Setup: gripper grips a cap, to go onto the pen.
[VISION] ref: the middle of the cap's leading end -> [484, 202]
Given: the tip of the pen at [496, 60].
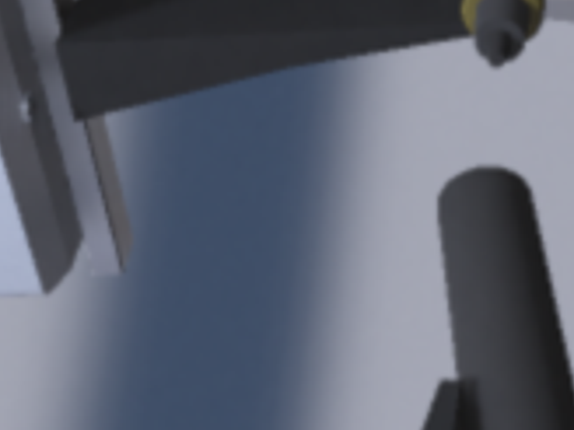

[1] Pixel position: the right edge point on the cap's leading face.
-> [532, 203]
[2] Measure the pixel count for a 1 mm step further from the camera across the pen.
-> 5.5
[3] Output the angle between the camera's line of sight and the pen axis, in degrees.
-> 32 deg
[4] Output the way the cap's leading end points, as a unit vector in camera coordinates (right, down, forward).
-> [-0.17, -0.59, 0.79]
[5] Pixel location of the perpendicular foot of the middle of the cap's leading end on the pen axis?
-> [479, 173]
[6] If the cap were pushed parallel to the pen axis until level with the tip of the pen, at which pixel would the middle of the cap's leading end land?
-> [501, 88]
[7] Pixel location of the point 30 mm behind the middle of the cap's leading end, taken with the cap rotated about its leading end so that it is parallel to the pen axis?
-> [462, 365]
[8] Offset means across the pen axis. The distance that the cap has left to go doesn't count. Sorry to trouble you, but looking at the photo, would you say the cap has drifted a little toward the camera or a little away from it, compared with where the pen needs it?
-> away
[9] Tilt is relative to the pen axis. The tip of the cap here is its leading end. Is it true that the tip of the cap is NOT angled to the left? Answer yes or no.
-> no
